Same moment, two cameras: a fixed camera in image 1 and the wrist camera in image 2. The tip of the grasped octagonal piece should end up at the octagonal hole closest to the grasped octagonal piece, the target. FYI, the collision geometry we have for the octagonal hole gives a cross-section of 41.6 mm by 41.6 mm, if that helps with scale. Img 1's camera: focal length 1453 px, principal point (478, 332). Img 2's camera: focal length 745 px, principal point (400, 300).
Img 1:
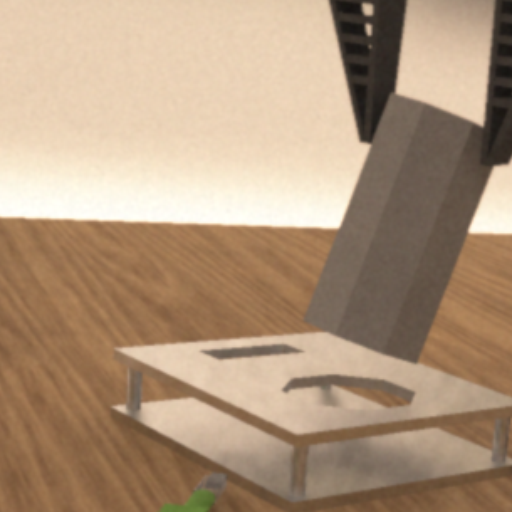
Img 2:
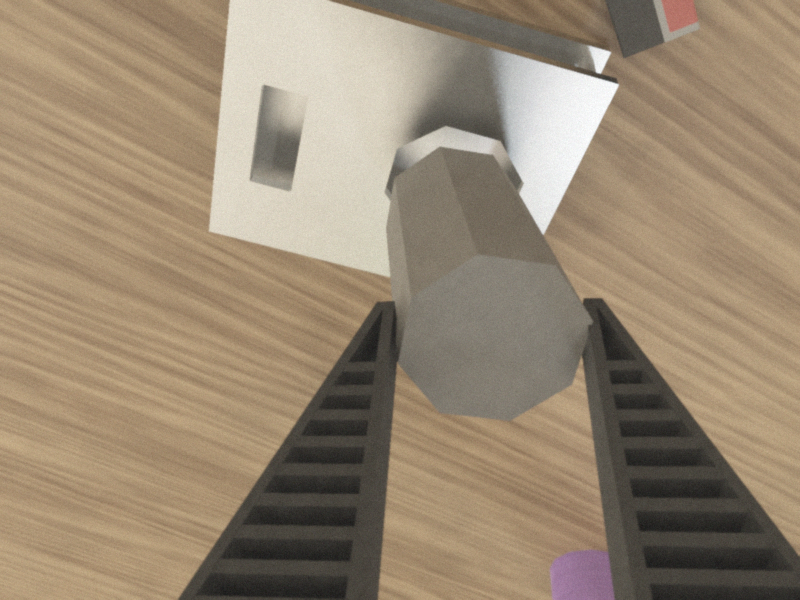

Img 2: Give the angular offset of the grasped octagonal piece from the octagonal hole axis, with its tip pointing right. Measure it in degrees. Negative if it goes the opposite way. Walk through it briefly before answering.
Tip at (453, 212)
50 mm back along its center line: (476, 285)
If it were straight, that would be at (444, 330)
The difference has a component of 28.1 px right
At about 4.05 px/mm, that's 28.1 / 4.05 = 6.9 mm
Its rear end leans asin(6.9 / 50) = 8° that way, so its tip points left
Answer: -8
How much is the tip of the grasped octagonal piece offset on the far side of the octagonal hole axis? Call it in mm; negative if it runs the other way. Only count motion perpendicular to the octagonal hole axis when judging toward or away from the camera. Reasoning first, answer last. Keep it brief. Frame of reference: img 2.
Img 2: tip at (453, 212), octagonal hole at (452, 188)
Img 1: tip at (360, 340), octagonal hole at (349, 391)
Let g be the gap along the axis, d the offset away from img 2's camera, and s the offset to the right in img 2
s ≈ 0.6 mm
In img 2 it looks 7.3 mm out along the axis: 0.57 g + 0.82 d = 7.3
In img 1 it looks 16.6 mm out along the axis: 0.97 g - 0.19 d - 0.16 s = 16.6
Solving: g = 16.7 mm, d = -2.7 mm
Answer: -2.7
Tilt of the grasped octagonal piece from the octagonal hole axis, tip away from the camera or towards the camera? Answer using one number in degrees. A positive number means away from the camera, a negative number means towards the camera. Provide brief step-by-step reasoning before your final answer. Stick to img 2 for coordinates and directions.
Tip at (453, 212)
50 mm back along its center line: (476, 285)
If it were straight, that would be at (444, 330)
The difference has a component of 40.5 px towards the camera
At about 2.9 px/mm, that's 40.5 / 2.9 = 14.0 mm
Its rear end leans asin(14.0 / 50) = 16° that way, so its tip points away from the camera
Answer: 16
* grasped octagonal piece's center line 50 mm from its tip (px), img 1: (416, 196)
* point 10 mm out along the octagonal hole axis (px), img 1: (352, 361)
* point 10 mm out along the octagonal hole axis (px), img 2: (451, 206)
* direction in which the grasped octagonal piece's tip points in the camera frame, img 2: [-0.05, -0.46, 0.89]
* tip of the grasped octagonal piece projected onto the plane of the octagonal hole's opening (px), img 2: (455, 181)
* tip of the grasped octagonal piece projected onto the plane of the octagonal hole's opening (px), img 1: (356, 390)
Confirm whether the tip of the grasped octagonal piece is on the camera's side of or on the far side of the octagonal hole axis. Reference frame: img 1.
far side
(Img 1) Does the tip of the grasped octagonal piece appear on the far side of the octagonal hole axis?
yes
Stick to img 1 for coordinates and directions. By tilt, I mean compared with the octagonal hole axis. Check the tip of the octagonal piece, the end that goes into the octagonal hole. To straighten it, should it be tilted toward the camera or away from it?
Away from it
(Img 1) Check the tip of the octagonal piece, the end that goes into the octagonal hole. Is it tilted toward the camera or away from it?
Toward the camera
